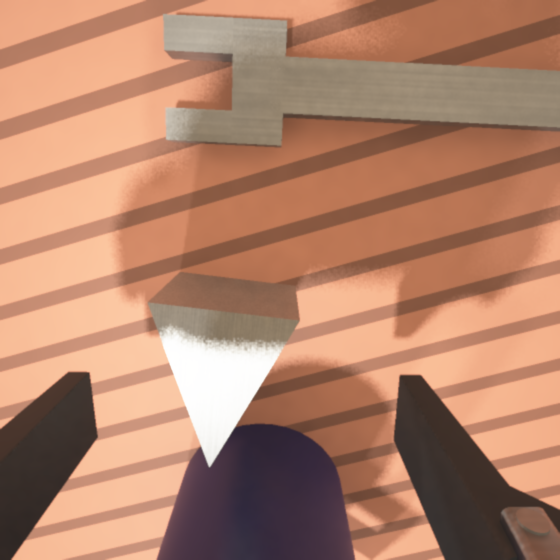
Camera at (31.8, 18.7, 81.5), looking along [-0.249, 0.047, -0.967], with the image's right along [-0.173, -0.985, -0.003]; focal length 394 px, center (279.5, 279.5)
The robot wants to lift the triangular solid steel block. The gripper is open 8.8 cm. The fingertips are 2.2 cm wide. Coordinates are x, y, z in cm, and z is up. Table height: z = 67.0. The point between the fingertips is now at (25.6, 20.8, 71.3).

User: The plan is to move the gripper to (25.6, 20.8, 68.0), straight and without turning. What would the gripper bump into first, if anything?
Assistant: Nothing

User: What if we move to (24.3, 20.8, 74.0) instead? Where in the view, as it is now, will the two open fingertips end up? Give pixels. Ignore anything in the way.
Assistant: (57, 518) and (434, 522)

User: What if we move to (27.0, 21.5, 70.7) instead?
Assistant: (69, 356) and (362, 359)
